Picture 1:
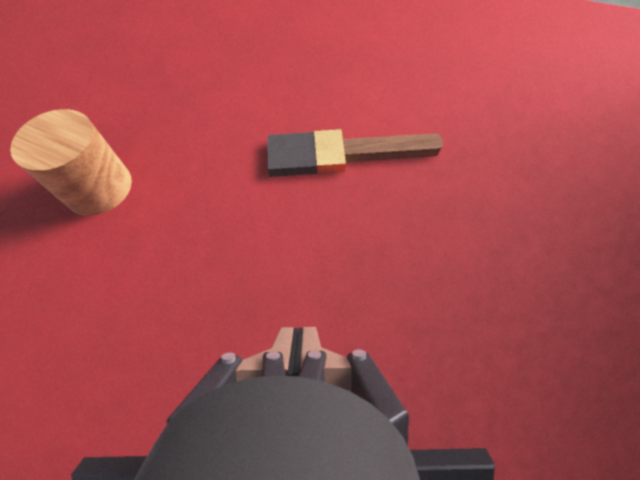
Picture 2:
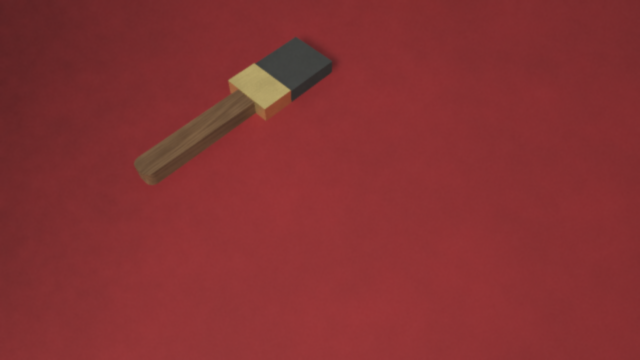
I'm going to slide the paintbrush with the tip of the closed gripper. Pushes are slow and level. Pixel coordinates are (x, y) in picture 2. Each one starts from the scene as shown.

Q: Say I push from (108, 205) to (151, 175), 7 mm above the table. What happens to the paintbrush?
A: It slides along with almost no turn.

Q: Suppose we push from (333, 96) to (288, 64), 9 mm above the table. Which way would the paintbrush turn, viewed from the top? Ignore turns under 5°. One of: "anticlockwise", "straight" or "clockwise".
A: anticlockwise

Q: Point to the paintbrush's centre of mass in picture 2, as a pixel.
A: (249, 99)
